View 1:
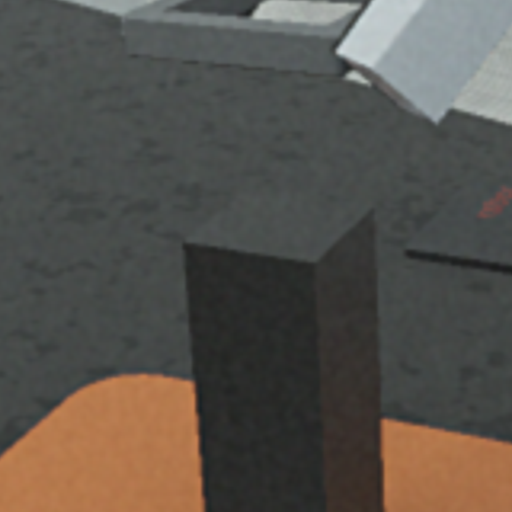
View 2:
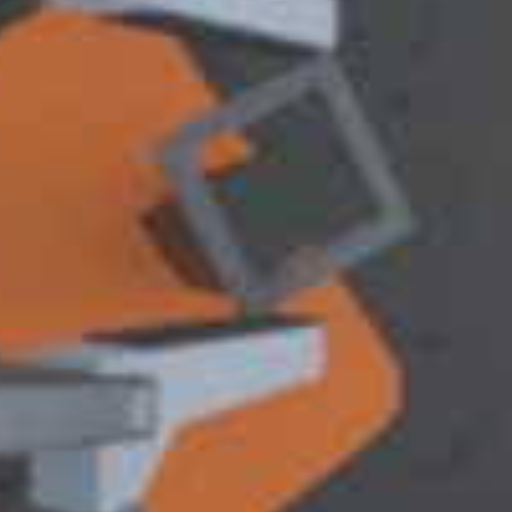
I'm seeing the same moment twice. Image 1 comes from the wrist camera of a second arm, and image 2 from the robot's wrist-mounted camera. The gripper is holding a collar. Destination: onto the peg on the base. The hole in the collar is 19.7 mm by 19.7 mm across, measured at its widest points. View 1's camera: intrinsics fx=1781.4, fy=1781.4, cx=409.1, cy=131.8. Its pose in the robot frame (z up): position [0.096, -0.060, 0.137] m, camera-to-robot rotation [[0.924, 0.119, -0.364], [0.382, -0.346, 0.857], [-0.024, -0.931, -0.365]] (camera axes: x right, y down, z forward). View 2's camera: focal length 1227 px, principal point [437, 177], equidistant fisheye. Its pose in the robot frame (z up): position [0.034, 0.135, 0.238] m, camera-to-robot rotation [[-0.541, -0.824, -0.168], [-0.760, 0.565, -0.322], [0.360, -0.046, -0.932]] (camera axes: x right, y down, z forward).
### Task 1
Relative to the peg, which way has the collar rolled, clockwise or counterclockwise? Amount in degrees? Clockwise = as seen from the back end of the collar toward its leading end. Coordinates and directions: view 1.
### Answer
clockwise, 6 degrees
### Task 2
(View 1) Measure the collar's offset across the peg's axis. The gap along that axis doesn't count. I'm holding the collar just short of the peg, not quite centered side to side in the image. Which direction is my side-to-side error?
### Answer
Rightward.
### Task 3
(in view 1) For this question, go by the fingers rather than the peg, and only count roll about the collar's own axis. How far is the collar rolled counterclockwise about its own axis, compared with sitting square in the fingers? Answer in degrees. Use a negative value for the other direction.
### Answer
30
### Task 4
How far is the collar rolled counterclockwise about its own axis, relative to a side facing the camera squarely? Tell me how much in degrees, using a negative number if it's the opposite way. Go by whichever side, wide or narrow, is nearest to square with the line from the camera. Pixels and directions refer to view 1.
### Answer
-34
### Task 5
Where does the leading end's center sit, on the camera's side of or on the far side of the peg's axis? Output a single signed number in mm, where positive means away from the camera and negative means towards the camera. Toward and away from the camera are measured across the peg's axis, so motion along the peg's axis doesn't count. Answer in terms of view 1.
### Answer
-4.4
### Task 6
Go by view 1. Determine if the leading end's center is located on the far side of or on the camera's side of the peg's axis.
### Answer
camera's side
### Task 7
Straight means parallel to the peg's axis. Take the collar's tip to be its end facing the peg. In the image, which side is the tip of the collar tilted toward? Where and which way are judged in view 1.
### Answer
Right
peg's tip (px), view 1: [280, 223]
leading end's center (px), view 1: [299, 29]
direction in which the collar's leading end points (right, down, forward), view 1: [0.07, 0.94, 0.34]
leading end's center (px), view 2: [281, 185]
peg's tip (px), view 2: [248, 226]
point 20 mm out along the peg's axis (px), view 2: [279, 225]
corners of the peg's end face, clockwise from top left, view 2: [176, 213], [261, 153], [319, 239], [236, 300]
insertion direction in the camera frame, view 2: [-0.36, 0.05, 0.93]
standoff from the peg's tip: 24.1 mm
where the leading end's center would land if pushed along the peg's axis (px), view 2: [243, 191]
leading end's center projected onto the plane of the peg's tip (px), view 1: [309, 238]
